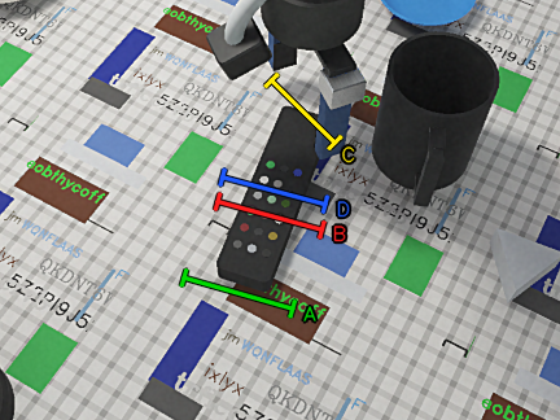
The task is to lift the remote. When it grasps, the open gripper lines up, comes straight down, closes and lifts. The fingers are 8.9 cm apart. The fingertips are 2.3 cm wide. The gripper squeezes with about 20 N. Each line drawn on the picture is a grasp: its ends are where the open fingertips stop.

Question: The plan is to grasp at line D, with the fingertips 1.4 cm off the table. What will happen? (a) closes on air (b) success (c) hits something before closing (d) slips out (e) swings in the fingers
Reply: b
